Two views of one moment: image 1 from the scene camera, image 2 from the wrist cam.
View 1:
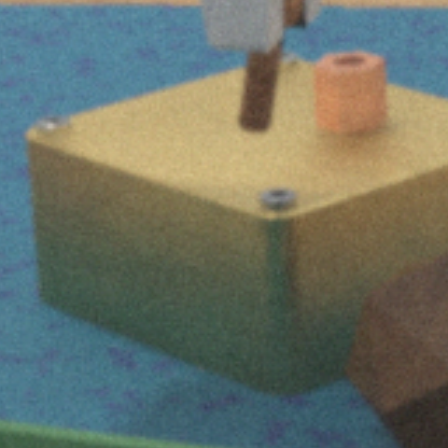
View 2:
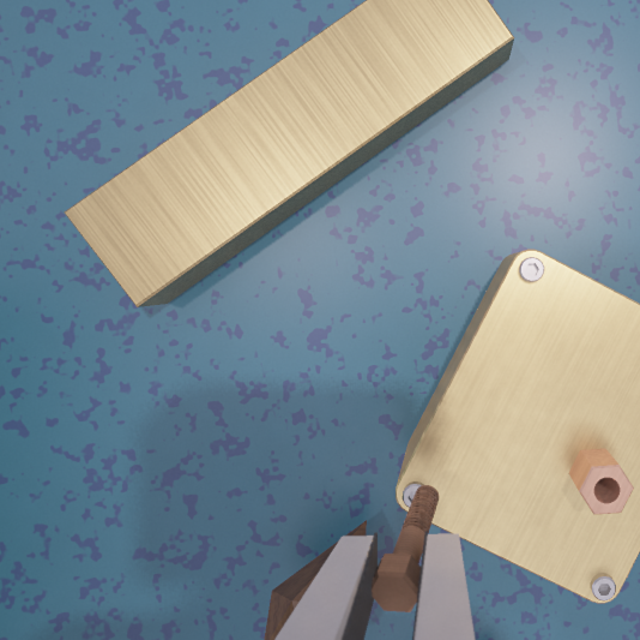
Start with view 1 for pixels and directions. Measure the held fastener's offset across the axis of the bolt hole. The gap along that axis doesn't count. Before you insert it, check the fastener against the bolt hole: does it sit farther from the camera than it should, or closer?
Closer

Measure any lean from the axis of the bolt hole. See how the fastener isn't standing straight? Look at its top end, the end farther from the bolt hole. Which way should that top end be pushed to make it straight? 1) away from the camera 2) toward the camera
1

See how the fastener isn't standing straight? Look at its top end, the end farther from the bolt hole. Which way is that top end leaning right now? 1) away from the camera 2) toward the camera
2

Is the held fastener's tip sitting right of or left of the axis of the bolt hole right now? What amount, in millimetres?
Left, 17.8 mm

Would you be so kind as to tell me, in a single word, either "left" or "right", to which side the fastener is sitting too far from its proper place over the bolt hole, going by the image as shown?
left

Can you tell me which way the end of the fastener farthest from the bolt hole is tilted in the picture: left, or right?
Right
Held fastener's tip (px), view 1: (254, 124)
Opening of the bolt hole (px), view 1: (348, 61)
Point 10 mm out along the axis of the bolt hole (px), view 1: (346, 10)
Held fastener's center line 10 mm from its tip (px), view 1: (261, 76)
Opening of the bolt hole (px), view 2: (607, 490)
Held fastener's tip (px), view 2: (427, 494)
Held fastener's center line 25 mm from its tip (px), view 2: (397, 582)
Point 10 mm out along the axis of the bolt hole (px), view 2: (619, 509)
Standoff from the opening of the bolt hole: 1.0 mm
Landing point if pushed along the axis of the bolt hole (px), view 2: (427, 492)
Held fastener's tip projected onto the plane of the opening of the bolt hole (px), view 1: (254, 130)

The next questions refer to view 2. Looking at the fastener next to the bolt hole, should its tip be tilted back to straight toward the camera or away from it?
Its tip should be tilted back away from the camera.

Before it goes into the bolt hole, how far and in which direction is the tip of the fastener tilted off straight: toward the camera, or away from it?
12° toward the camera
